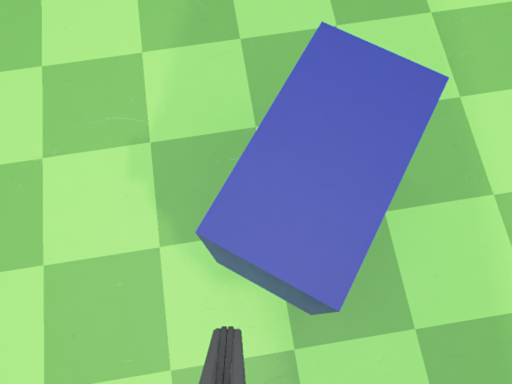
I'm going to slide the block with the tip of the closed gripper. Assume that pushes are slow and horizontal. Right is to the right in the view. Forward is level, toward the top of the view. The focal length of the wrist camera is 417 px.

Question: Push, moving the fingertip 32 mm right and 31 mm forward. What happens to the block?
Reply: It slides, and turns counterclockwise by about 10° (seen from above).

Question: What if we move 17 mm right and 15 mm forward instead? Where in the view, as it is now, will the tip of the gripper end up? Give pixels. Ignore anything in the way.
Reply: (280, 293)

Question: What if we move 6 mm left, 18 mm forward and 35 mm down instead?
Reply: (220, 291)

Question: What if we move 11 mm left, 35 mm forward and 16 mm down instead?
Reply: (205, 242)

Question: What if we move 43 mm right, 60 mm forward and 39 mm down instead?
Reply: (329, 198)

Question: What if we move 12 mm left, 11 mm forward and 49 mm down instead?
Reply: (209, 308)
